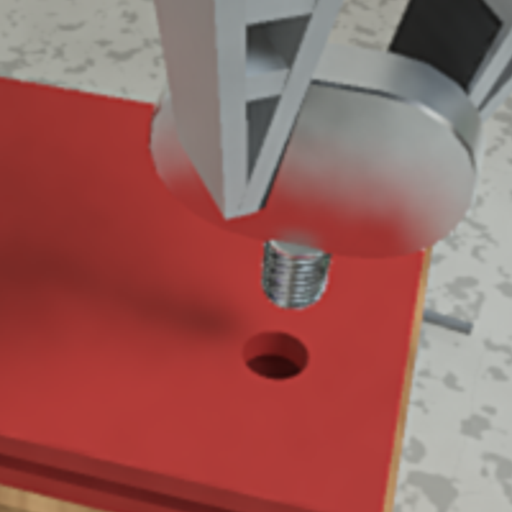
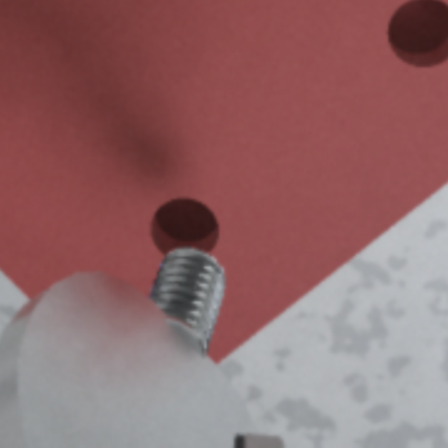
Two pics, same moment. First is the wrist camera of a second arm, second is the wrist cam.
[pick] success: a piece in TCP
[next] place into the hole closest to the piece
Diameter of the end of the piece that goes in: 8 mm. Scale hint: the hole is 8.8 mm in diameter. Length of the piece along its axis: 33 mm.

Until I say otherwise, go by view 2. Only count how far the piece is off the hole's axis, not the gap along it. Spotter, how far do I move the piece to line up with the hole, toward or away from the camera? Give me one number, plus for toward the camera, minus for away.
-1.3 mm

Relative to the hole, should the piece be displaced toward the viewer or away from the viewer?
Away from the viewer

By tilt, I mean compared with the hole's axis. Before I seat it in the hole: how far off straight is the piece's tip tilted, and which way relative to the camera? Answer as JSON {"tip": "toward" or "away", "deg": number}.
{"tip": "toward", "deg": 11}

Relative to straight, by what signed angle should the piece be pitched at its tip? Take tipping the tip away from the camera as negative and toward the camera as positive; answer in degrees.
-11°

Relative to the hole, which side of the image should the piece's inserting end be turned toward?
Left

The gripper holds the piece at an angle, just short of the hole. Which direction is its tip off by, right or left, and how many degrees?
Right, 9 degrees

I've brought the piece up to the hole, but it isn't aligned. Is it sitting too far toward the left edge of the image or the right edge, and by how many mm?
The right edge, 1.7 mm

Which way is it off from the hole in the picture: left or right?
Right

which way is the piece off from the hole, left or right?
right
